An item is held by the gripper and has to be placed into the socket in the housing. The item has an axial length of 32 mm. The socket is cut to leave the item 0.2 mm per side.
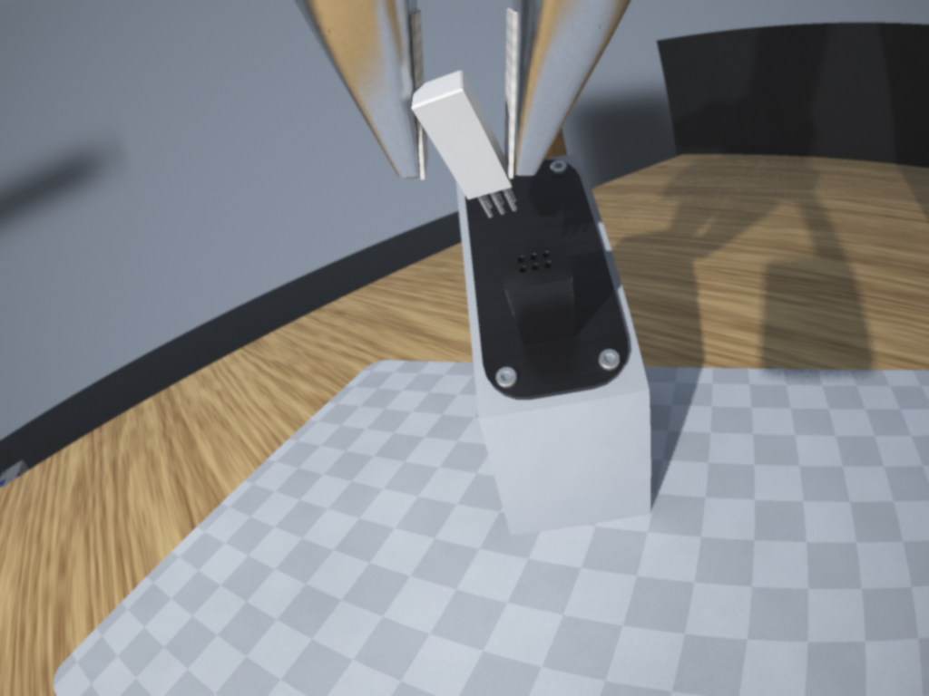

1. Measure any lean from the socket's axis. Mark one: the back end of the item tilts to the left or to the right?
left
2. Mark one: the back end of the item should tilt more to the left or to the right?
right
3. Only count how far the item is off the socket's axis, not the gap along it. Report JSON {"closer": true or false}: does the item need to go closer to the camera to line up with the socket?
{"closer": true}
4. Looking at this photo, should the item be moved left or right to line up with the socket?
It should be moved right.
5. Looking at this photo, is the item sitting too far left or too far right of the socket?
It's sitting too far left.
